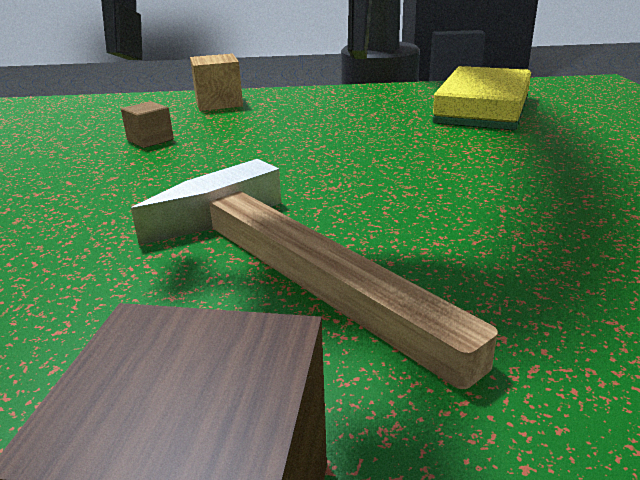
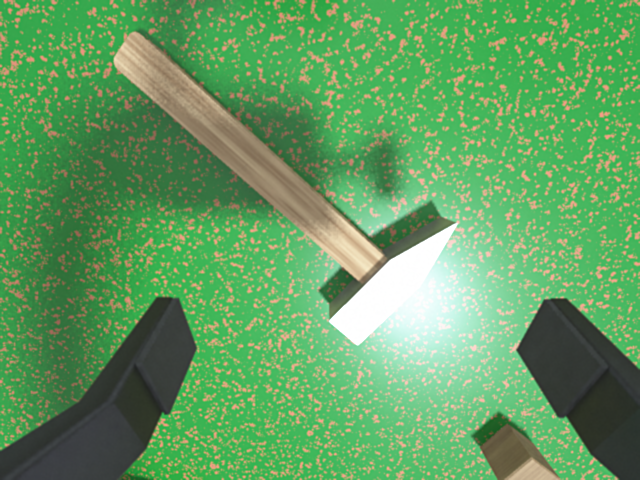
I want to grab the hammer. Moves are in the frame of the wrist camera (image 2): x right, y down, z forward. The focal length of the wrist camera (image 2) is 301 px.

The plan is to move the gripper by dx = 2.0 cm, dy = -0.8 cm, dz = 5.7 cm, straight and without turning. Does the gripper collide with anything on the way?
No

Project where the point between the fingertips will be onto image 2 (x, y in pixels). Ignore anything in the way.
(384, 275)

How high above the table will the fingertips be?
3.4 cm
